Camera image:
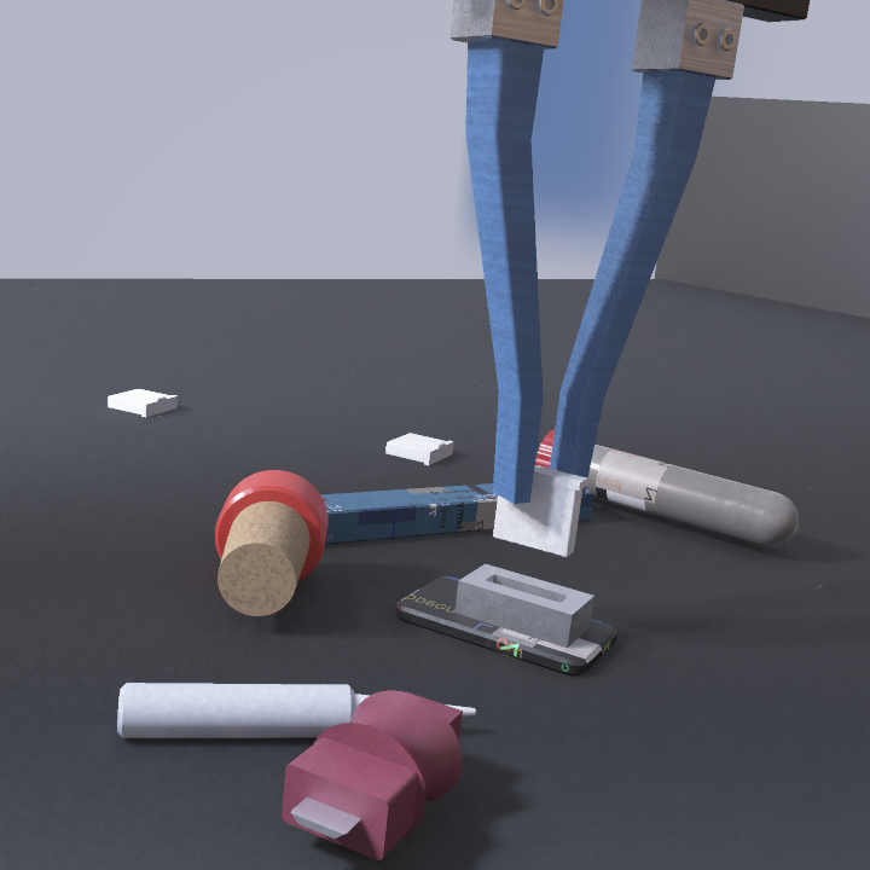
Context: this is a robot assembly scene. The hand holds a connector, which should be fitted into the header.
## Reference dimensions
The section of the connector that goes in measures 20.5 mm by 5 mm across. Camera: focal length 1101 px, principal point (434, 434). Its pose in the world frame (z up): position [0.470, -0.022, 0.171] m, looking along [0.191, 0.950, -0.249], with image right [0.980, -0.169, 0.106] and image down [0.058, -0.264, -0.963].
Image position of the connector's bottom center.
(532, 544)
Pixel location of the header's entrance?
(526, 588)
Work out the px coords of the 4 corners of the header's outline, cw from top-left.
(484, 580), (494, 574), (569, 596), (560, 602)
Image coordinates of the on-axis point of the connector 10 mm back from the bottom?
(537, 507)
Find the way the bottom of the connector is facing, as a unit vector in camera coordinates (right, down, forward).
[-0.10, 0.96, 0.24]
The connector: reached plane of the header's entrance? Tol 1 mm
no
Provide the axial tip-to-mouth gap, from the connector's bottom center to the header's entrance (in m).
0.012 m
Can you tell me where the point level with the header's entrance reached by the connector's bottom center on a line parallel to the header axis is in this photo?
(526, 587)
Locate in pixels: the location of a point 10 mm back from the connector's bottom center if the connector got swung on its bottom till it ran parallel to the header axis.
(537, 507)
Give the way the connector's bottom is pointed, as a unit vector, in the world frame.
[0.00, -0.01, -1.00]
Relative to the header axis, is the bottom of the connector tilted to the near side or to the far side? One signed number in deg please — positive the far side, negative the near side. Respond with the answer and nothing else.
-0.3
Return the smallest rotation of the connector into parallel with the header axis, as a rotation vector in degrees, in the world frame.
[0, 0, 0]
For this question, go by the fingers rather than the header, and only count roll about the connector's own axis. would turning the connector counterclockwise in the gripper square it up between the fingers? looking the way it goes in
no
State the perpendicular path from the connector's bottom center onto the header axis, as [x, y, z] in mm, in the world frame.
[-0.1, -0.1, 0.0]
